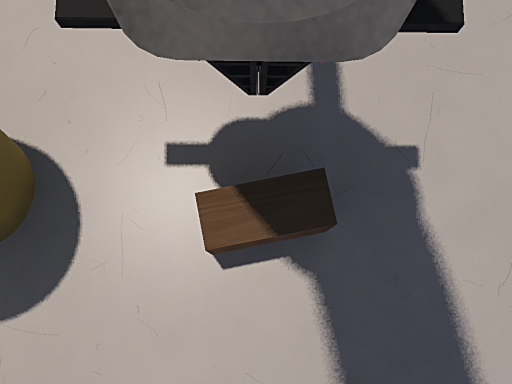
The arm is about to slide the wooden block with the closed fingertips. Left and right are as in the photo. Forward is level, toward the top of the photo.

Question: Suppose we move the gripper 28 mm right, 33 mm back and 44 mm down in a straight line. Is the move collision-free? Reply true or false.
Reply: false
